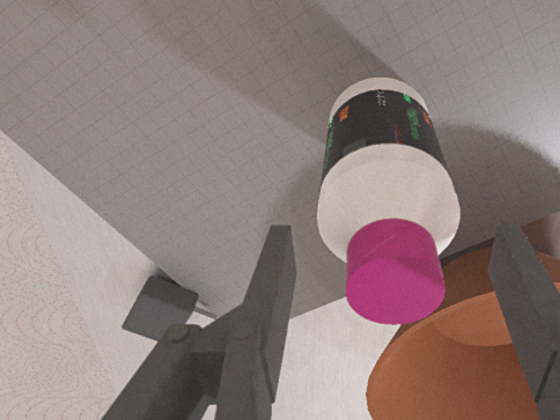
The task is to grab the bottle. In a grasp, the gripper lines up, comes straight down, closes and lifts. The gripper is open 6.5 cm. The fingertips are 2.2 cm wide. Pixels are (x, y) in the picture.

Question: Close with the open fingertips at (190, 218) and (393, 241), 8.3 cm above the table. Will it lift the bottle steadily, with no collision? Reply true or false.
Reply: false
